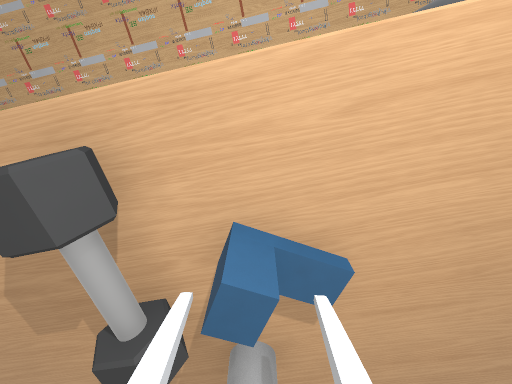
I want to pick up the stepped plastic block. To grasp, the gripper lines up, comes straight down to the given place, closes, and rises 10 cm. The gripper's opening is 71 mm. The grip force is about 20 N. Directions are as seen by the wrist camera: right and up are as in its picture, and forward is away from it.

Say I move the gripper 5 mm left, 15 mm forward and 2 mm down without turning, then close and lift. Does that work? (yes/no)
yes

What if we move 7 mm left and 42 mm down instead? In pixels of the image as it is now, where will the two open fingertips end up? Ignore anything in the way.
[180, 365] and [301, 368]

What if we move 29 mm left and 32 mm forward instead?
[165, 275] and [263, 277]
